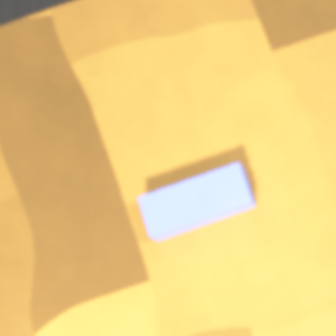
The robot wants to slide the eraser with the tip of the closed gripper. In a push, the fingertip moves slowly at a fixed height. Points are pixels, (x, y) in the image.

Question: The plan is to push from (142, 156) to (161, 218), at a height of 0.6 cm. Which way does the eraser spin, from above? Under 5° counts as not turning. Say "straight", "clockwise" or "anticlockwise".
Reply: anticlockwise
